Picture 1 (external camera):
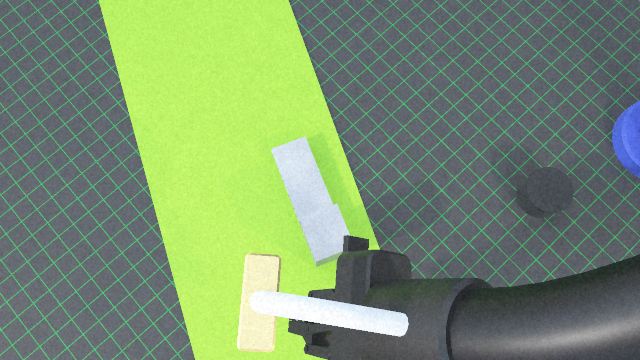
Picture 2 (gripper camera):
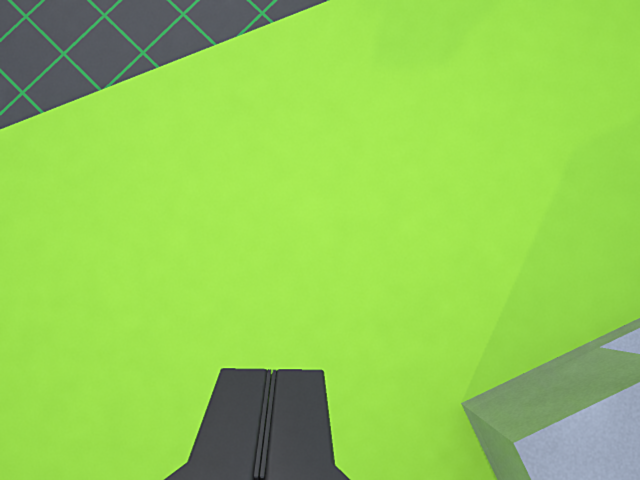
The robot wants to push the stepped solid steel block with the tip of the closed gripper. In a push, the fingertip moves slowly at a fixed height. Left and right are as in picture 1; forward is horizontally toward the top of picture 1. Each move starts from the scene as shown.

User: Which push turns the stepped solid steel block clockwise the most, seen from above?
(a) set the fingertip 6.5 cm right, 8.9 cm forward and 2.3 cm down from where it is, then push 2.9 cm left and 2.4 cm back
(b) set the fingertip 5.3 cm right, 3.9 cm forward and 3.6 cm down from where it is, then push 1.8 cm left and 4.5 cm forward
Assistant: (a)

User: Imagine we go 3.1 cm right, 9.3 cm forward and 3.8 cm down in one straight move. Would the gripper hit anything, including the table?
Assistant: Yes.
